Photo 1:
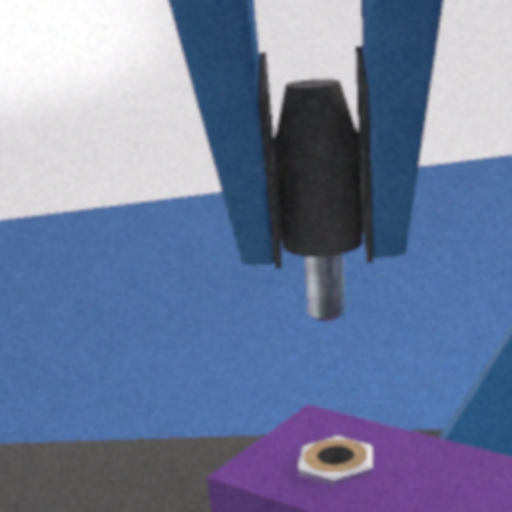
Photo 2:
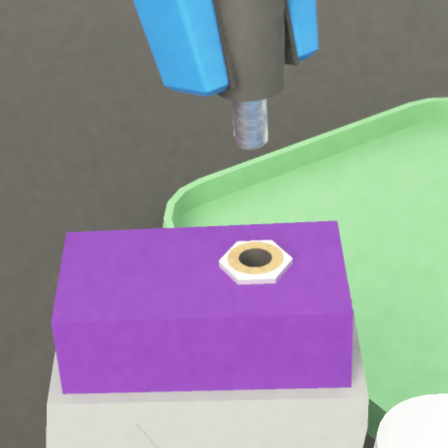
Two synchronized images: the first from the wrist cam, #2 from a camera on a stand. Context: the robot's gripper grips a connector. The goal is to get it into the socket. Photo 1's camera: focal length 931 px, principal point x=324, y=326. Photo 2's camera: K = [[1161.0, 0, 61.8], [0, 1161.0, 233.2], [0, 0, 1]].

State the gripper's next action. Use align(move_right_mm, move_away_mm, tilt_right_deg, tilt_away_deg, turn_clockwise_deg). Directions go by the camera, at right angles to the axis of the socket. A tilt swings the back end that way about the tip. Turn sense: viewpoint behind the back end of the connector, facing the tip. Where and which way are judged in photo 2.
align(0.1, 0.0, 0, 0, 0)
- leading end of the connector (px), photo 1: x=327, y=316
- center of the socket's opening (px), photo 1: x=335, y=455
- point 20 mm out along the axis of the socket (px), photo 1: x=328, y=337
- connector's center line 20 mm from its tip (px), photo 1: x=319, y=181
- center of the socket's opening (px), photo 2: x=255, y=257
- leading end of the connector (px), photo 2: x=251, y=143
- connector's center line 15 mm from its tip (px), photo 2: x=248, y=62
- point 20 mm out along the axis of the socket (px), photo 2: x=252, y=161
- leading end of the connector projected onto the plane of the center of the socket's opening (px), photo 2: x=255, y=258
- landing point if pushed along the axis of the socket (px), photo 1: x=336, y=455
